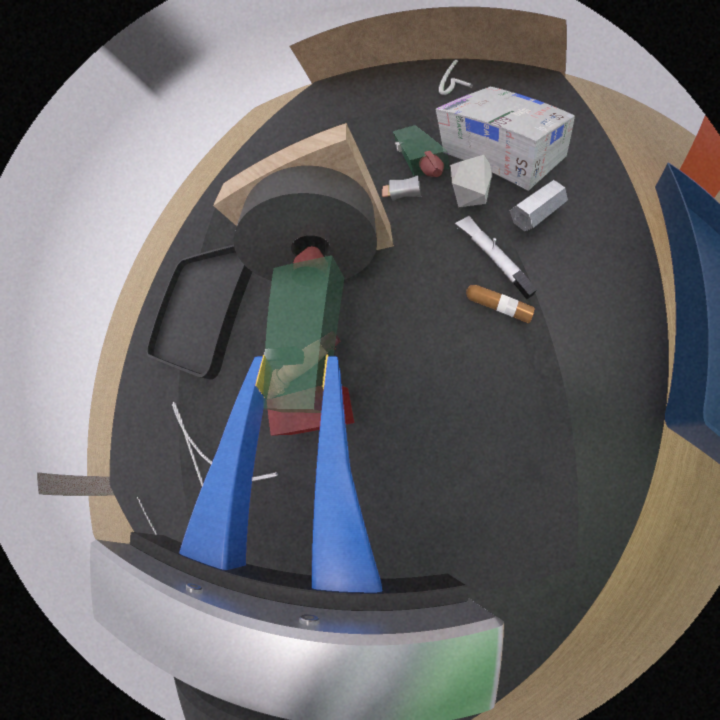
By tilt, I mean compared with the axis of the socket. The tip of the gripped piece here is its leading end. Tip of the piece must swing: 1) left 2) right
1
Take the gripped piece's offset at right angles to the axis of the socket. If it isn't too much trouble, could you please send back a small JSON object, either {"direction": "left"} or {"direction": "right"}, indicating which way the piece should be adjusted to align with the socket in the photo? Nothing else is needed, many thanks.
{"direction": "left"}
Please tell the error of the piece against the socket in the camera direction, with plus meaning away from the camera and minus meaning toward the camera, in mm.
+2 mm
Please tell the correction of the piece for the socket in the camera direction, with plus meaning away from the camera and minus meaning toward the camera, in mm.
-2 mm
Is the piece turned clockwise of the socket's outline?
Yes.
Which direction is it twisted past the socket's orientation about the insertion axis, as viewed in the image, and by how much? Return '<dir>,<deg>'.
clockwise,5.6
